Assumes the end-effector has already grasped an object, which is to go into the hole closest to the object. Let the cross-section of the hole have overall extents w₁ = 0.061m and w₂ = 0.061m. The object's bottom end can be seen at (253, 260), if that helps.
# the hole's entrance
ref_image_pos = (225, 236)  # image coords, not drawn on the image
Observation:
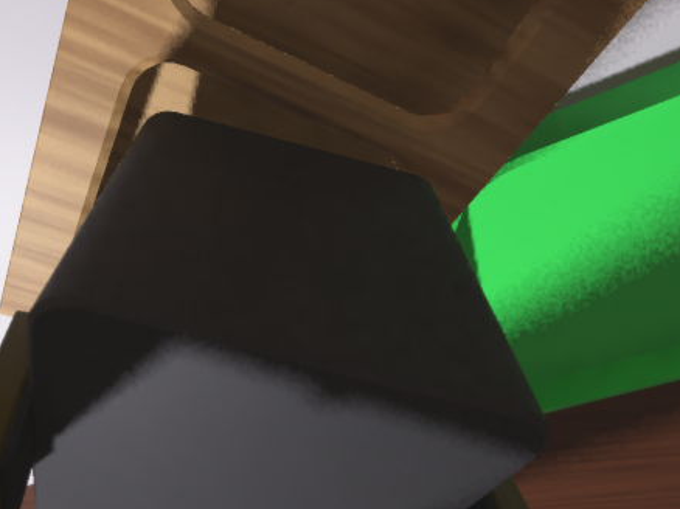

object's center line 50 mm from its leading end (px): (234, 473)
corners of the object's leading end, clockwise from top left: (148, 107), (439, 183), (326, 367), (119, 315)
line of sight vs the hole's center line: 33 deg
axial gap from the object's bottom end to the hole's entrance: 6.9 mm
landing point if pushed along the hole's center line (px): (250, 243)
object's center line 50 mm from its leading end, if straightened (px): (287, 471)
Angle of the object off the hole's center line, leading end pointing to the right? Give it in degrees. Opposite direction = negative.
9
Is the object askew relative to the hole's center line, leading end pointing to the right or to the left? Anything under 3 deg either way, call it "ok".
right
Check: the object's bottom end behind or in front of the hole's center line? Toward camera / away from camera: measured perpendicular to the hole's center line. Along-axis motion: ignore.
behind
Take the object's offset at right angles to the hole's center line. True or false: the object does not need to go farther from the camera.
True
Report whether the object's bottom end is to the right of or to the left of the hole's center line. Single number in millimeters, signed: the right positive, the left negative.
5.5
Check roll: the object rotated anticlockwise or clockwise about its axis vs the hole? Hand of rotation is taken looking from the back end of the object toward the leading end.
anticlockwise
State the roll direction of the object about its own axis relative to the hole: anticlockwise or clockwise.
anticlockwise
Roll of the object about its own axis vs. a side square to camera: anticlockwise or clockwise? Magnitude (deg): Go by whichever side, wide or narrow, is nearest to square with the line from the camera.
clockwise, 12 deg
